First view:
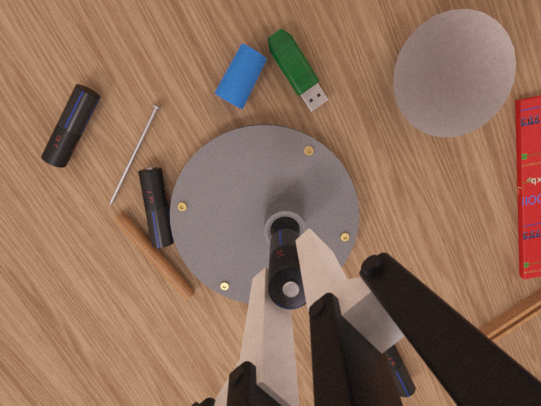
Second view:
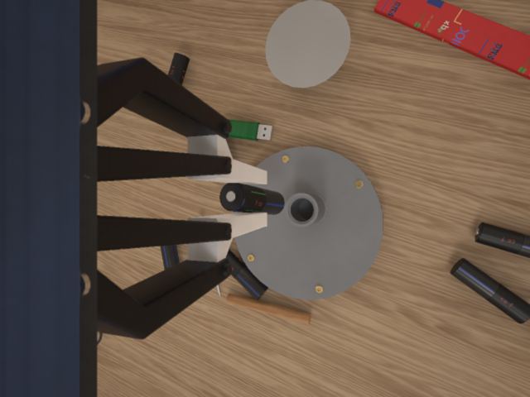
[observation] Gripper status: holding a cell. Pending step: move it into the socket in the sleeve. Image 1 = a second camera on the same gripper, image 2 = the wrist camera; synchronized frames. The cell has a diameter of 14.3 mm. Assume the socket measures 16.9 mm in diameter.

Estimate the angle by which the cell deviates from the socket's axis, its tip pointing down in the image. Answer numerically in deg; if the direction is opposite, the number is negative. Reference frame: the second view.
4
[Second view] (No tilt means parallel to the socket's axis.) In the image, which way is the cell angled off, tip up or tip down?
Tip down
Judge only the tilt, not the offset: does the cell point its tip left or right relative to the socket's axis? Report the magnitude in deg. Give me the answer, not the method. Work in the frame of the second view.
5 deg right
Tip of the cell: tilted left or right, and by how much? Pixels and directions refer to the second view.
Right by 5°
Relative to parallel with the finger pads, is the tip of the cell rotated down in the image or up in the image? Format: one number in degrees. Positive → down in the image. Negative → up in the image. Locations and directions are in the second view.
4
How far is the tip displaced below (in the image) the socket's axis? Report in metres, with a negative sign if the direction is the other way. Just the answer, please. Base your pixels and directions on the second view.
-0.0053
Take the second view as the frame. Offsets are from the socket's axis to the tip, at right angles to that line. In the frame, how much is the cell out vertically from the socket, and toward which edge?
5.3 mm, toward the top edge
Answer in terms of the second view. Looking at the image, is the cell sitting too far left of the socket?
Yes
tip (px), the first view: [286, 244]
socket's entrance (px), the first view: [285, 231]
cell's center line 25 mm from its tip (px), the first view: [288, 262]
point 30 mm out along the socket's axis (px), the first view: [287, 253]
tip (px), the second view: [274, 203]
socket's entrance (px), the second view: [301, 210]
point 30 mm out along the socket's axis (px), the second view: [289, 211]
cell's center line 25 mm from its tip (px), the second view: [255, 200]
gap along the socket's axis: 0.0392 m
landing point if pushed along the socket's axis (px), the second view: [291, 202]
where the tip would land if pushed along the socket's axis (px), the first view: [283, 216]
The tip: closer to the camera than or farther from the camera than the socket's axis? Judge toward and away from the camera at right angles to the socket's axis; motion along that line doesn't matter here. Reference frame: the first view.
closer
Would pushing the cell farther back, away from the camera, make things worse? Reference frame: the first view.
No
